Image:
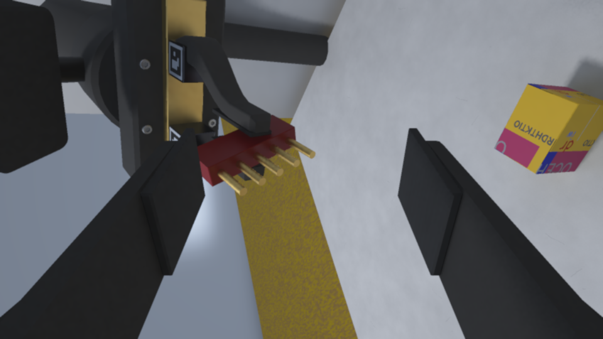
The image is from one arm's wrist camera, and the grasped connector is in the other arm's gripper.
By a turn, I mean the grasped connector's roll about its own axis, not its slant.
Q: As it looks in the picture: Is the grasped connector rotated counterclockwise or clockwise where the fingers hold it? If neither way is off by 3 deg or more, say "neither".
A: Counterclockwise

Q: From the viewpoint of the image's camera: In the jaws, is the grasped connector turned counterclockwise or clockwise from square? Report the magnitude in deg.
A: Counterclockwise, 16.4 deg
